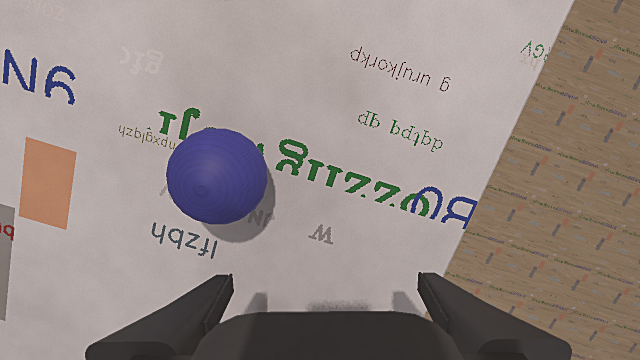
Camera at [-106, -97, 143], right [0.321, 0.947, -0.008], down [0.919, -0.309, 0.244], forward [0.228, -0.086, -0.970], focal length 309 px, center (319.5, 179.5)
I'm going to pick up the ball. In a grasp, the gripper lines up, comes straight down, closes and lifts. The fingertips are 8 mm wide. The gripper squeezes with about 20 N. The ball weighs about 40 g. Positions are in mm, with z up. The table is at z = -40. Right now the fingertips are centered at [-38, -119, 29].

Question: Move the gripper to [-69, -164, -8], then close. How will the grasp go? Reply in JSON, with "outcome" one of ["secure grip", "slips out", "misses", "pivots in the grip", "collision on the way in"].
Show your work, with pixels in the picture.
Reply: Open fingertips: [149, 216] and [295, 214]
Their height above the table: 32 mm
Way in: clear.
The fingers overlap it by 13 mm from their tips.
They meet a corner or a slope.
That's too steep for friction to hold.
Answer: {"outcome": "slips out"}
